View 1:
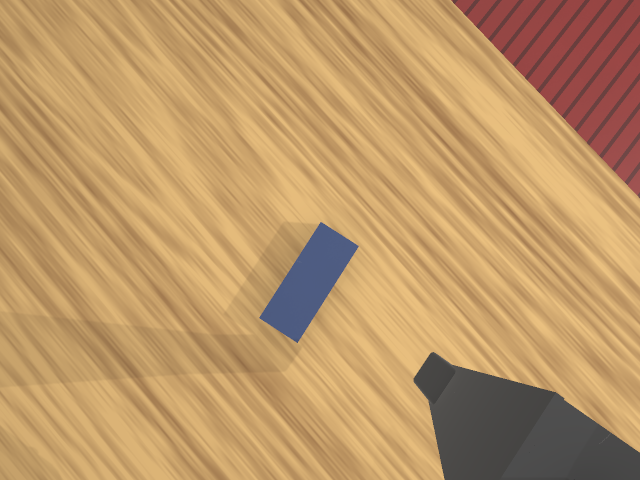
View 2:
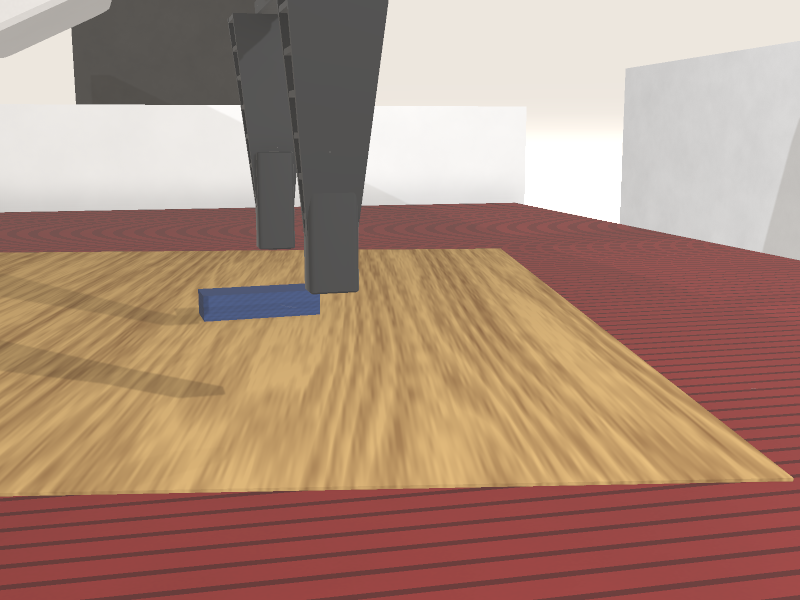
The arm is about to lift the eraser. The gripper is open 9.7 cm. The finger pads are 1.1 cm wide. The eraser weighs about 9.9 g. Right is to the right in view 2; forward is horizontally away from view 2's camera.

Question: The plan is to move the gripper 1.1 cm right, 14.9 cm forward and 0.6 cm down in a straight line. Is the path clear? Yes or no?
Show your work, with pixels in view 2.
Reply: Path of the gripper's tip: [299, 265] to [354, 235]
Height above the table: 3.7 cm to 3.2 cm
Nothing is in the way.
Answer: Yes
